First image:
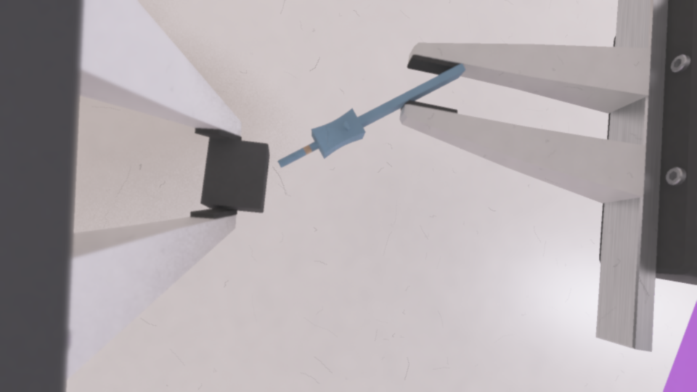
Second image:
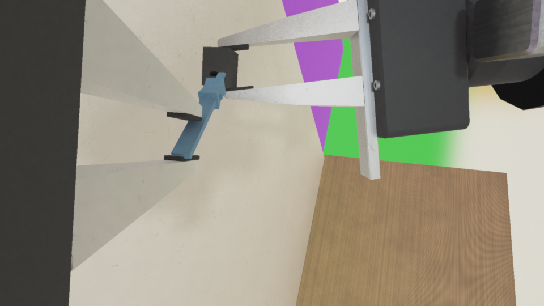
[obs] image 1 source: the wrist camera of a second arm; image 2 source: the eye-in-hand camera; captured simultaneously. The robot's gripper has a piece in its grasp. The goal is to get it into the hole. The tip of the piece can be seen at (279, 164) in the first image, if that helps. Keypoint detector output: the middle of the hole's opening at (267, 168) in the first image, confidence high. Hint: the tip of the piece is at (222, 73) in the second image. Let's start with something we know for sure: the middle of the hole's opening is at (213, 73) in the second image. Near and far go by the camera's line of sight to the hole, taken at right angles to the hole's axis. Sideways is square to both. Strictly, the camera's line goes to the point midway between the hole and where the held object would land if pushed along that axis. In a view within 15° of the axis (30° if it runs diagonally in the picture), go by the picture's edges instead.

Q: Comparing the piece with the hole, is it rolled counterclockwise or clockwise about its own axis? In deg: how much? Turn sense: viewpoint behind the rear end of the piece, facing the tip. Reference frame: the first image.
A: Hard to tell from this view: probably between 6 degrees clockwise and 25 degrees counterclockwise. I'd look again from closer, or from another side.
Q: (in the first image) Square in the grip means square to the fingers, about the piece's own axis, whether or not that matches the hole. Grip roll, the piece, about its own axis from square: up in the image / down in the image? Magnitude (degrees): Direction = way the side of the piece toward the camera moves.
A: Unclear from this view: probably between 12 degrees up and 19 degrees down. A closer look or another angle would help.
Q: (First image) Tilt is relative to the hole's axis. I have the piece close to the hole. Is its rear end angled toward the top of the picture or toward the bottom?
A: Top
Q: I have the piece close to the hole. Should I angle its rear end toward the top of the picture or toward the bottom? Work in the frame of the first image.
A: Bottom
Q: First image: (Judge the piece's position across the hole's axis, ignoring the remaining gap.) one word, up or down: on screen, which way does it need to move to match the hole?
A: down
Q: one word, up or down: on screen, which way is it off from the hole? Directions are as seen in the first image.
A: up
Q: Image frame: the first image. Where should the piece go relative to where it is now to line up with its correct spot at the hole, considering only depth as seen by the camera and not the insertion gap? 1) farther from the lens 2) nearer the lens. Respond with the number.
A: 1
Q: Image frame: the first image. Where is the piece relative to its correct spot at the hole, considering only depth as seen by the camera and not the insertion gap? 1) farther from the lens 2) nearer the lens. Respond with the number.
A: 2
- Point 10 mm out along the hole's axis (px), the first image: (301, 171)
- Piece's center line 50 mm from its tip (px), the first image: (429, 86)
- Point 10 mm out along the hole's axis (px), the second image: (205, 70)
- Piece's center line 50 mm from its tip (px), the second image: (190, 136)
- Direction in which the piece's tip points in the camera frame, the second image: [0.10, -0.64, 0.76]
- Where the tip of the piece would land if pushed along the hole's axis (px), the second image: (224, 74)
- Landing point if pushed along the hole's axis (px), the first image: (266, 163)
